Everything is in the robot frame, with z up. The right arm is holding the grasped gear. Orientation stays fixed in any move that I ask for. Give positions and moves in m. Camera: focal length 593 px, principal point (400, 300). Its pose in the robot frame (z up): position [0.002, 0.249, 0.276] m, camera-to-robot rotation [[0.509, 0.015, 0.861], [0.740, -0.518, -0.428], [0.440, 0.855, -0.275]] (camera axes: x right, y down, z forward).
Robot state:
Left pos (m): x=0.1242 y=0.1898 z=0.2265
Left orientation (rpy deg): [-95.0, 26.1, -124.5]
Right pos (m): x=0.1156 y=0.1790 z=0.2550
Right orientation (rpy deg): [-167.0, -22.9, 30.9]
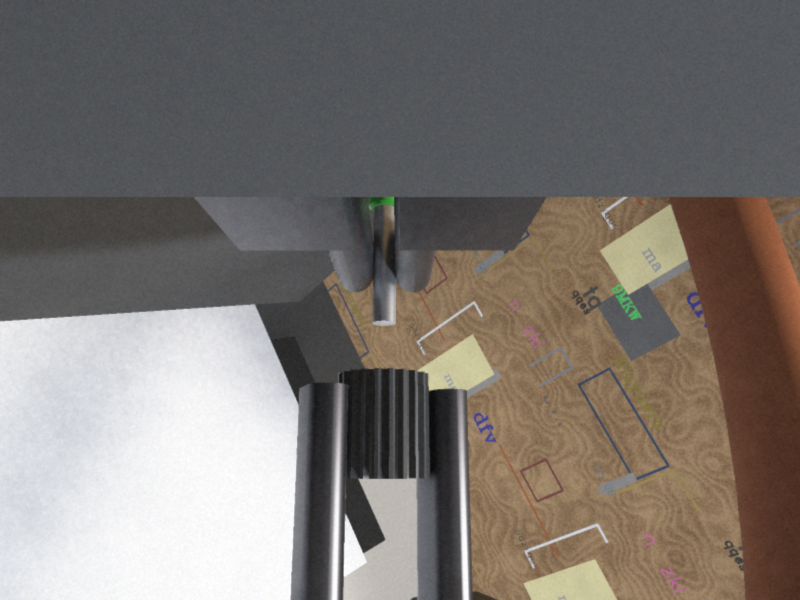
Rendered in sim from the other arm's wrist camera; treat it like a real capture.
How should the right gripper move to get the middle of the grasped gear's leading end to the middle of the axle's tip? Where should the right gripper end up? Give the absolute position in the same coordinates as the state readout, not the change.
x=0.1181 y=0.1836 z=0.2443
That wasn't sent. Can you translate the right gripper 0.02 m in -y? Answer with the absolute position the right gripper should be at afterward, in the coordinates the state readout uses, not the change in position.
x=0.1156 y=0.1590 z=0.2550
